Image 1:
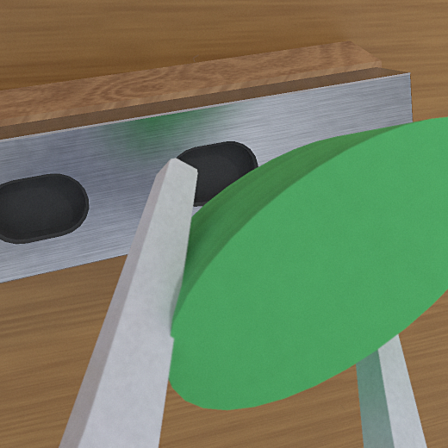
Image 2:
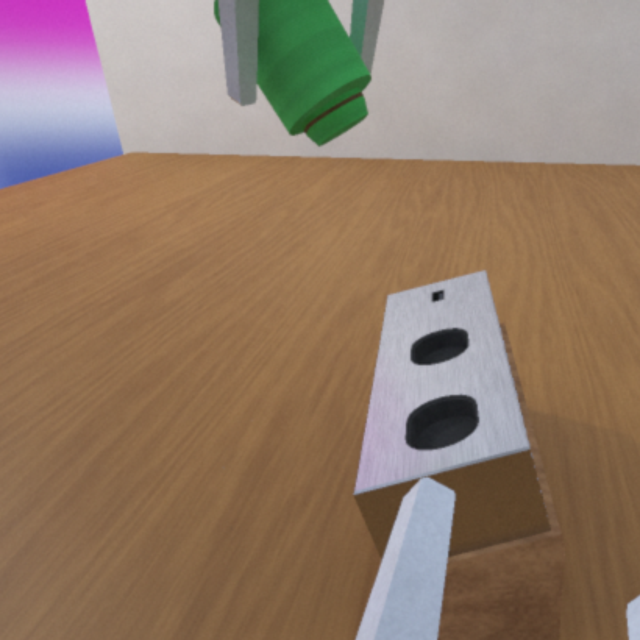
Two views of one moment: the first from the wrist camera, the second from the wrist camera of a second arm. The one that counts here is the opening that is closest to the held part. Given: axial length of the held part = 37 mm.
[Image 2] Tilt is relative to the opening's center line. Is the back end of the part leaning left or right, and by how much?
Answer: Left, 15°
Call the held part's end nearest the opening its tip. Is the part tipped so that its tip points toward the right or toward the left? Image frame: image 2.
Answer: Its tip points toward the right.
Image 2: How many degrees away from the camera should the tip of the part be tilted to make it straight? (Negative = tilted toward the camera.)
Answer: 7°
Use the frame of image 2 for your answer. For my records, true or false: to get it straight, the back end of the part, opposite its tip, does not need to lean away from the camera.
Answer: True
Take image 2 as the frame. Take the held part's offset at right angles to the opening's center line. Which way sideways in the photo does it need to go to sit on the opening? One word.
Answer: right
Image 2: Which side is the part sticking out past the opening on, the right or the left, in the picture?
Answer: left
